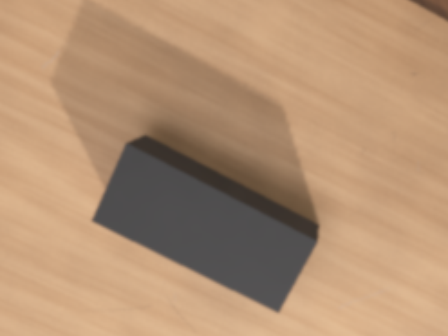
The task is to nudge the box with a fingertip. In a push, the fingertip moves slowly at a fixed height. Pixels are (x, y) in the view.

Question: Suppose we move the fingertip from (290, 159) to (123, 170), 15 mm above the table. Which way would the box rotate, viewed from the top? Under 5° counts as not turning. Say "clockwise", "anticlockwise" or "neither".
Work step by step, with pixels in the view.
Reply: In the view, it goes mostly left.
The center of mass is at (211, 223).
The push's line passes above the center of mass.
Pushing left, above the center of mass, turns it counterclockwise.
Answer: anticlockwise
